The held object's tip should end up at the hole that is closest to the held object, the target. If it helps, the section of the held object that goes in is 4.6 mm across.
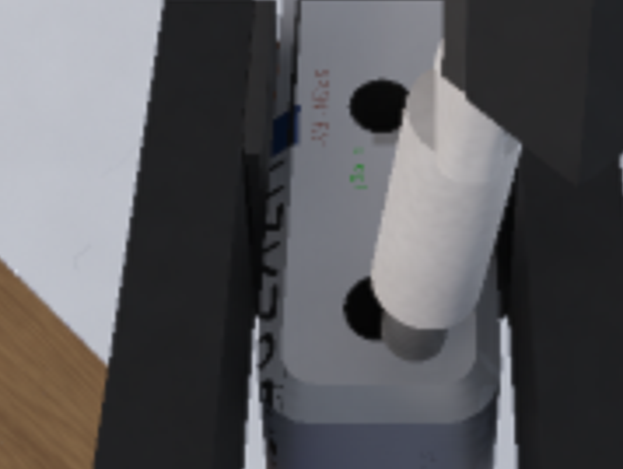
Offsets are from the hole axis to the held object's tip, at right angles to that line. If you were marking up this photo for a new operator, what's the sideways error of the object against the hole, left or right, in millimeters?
Right, 2.3 mm

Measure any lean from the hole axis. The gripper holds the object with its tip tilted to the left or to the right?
The tip is tilted to the left.

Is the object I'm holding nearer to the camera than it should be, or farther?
It's nearer than it should be.
